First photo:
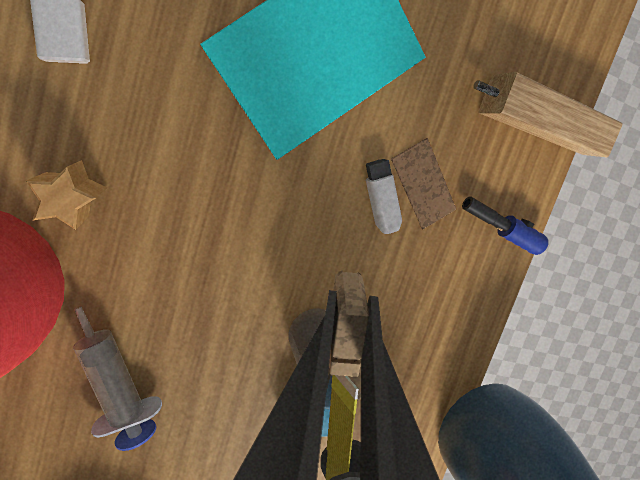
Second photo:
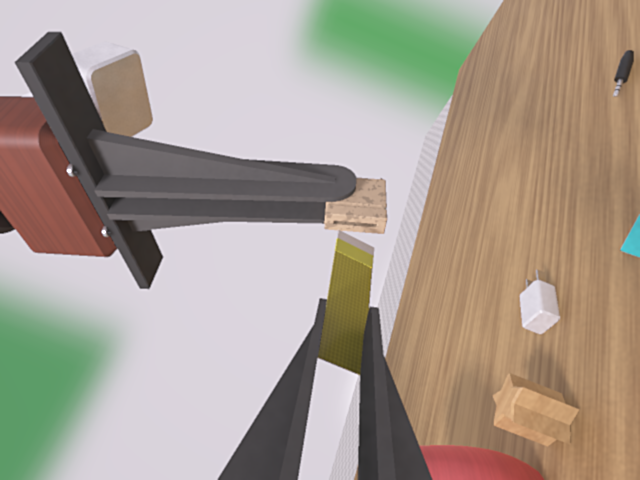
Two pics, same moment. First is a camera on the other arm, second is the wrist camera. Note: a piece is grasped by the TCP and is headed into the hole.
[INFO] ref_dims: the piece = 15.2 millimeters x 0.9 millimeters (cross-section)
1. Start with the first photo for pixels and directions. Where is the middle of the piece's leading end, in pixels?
(345, 375)
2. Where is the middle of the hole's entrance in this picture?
(342, 352)
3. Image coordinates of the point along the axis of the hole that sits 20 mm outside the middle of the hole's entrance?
(334, 399)
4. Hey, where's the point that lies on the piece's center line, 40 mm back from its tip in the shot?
(336, 467)
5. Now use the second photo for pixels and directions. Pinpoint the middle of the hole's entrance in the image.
(355, 224)
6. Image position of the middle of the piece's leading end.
(356, 239)
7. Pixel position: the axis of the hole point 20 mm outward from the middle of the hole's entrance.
(354, 266)
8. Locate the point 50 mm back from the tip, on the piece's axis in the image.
(341, 362)
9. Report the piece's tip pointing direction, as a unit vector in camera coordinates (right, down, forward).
[0.14, -0.71, 0.69]
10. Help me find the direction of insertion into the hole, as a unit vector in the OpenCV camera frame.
[0.06, -0.75, 0.66]
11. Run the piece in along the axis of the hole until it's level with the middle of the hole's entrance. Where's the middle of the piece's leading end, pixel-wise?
(356, 220)
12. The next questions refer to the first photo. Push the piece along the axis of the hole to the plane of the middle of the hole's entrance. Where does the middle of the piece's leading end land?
(349, 352)
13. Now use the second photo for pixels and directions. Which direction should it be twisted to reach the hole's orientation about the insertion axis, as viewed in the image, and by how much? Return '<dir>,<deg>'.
counterclockwise,26
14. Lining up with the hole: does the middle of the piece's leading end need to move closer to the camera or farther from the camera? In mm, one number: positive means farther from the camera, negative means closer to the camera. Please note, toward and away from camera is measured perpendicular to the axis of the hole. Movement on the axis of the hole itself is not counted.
2.3
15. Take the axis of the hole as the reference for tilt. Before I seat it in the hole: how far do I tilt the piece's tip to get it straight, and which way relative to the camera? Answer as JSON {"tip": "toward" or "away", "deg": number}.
{"tip": "toward", "deg": 3}
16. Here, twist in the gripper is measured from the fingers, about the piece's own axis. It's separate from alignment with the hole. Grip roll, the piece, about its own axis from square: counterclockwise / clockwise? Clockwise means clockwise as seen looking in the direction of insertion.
clockwise
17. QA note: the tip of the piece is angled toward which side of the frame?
Right
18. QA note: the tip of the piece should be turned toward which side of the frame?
Left
